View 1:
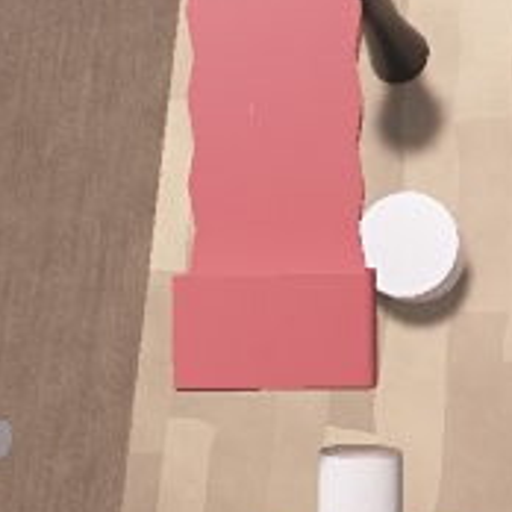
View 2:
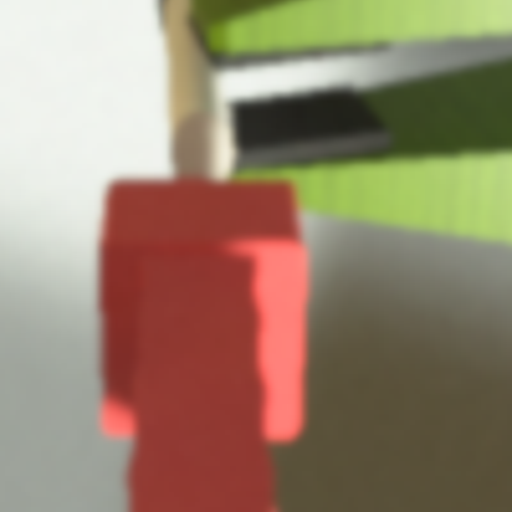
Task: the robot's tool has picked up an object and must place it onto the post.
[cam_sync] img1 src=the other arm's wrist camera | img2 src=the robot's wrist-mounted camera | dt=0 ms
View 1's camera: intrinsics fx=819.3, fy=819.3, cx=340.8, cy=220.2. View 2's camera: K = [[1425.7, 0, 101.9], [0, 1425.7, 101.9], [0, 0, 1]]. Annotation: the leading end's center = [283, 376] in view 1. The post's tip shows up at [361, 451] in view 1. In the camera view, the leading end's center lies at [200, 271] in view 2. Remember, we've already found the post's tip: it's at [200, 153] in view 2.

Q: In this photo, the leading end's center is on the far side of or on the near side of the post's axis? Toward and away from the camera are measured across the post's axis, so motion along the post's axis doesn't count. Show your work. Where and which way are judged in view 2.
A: View 2: leading end at [200, 271], post at [200, 153]
View 1: leading end at [283, 376], post at [361, 451]
Let g be the gap along the axis, d the offset away from view 2's camera, and s the offset to the right in view 2
s ≈ -0.9 mm
In view 2 it looks 11.2 mm out along the axis: 0.45 g + 0.89 d + 0.01 s = 11.2
In view 1 it looks 7.8 mm out along the axis: 0.96 g - 0.01 d - 0.28 s = 7.8
Solving: g = 8.0 mm, d = 8.6 mm
So: Far side

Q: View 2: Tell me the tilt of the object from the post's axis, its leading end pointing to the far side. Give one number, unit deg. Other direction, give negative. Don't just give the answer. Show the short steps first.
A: If it were straight, the object would be seen about 31° from end-on
It's seen about 33° from end-on
Its tail end leans 33 - 31 = 2° to the far side, so its leading end points to the near side
So: -2
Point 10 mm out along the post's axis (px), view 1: [361, 360]
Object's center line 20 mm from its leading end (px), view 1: [281, 194]
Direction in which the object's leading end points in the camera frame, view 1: [0.02, 1.00, -0.03]
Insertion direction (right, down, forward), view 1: [-0.01, 1.00, 0.01]
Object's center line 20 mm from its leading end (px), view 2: [200, 404]
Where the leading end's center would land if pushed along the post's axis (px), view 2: [197, 229]
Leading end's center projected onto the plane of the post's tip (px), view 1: [283, 449]

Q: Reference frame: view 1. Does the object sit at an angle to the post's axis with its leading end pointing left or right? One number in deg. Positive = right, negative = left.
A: 1
